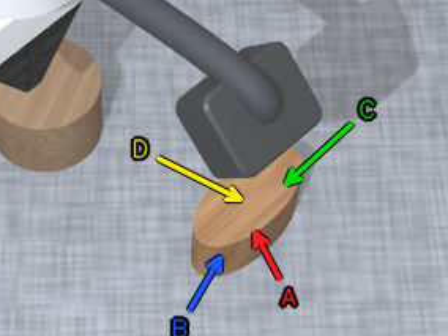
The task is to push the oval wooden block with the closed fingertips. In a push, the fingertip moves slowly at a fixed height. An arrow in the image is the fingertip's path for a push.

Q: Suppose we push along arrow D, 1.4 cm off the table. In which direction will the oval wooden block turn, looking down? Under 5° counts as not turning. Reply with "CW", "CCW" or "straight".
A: CW
